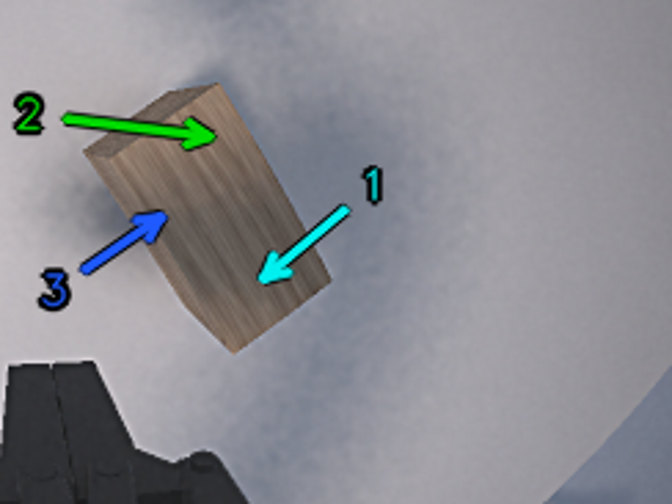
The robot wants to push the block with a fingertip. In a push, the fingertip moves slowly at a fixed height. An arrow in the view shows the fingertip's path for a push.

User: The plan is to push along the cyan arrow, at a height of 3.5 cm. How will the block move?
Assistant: It slides, and turns clockwise by about 30° (seen from above).
